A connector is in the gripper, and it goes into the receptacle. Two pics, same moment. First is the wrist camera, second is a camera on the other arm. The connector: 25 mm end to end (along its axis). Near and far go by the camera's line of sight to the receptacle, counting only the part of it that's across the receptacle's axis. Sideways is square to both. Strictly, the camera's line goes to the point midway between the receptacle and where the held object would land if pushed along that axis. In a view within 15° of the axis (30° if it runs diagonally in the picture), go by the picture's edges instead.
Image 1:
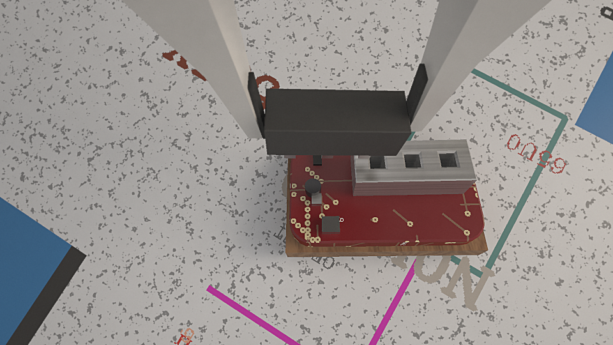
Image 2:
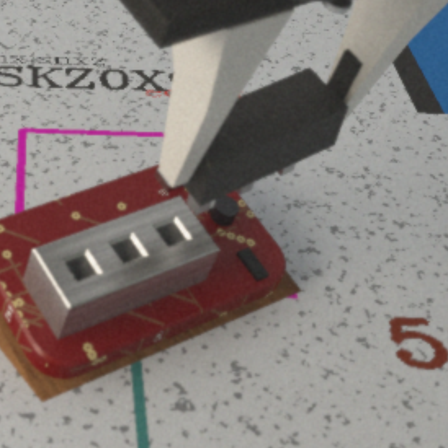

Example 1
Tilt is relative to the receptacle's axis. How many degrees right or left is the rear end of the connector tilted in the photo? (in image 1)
6° right.
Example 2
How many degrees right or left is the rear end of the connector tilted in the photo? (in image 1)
6° right.
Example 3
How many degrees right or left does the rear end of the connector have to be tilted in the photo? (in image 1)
6° left.
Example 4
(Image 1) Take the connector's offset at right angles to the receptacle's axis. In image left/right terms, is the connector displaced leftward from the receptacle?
Yes
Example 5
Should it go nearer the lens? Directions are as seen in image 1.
No
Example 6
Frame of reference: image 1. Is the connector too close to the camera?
Yes.
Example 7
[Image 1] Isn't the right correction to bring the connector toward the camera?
No
